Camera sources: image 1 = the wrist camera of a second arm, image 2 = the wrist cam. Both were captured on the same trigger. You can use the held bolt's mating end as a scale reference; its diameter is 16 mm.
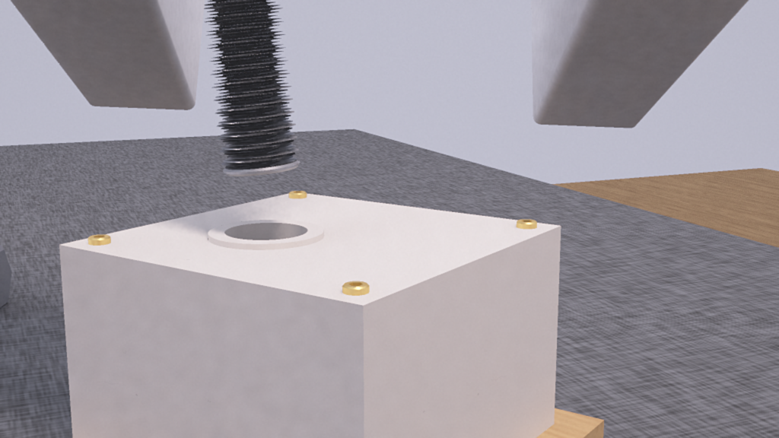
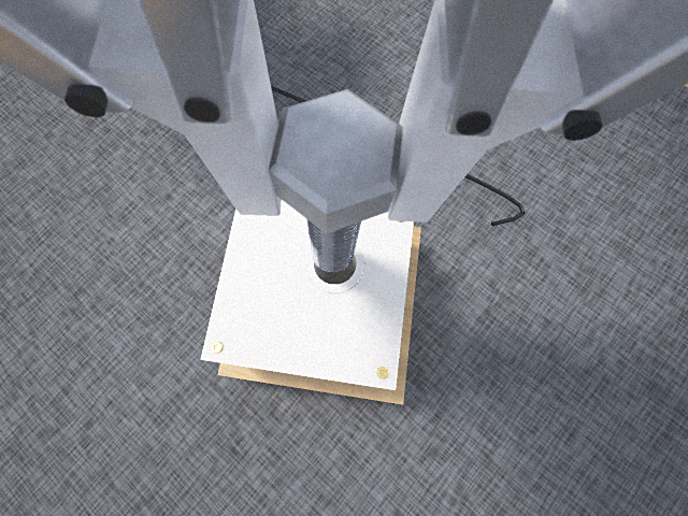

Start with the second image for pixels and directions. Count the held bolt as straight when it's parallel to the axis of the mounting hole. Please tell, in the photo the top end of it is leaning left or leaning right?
right

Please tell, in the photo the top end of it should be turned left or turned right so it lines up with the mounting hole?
left

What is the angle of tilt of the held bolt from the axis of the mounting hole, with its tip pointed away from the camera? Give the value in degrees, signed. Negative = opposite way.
0

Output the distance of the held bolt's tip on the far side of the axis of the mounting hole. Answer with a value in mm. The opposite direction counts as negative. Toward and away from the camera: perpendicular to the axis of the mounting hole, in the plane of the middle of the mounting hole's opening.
0.9
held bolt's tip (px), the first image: (261, 170)
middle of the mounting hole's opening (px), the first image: (266, 231)
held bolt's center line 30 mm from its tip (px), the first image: (243, 19)
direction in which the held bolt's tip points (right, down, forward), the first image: [0.09, 0.98, 0.19]
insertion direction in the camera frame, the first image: [0.00, 0.98, 0.20]
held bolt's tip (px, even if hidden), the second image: (332, 252)
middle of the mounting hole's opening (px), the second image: (335, 263)
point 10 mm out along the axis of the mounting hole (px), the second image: (333, 256)
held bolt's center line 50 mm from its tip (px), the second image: (335, 189)
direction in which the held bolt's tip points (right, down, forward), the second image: [-0.04, 0.29, 0.96]
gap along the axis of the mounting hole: 12.8 mm
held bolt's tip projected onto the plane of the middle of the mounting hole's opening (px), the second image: (335, 261)
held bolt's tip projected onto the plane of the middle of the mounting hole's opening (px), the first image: (263, 232)
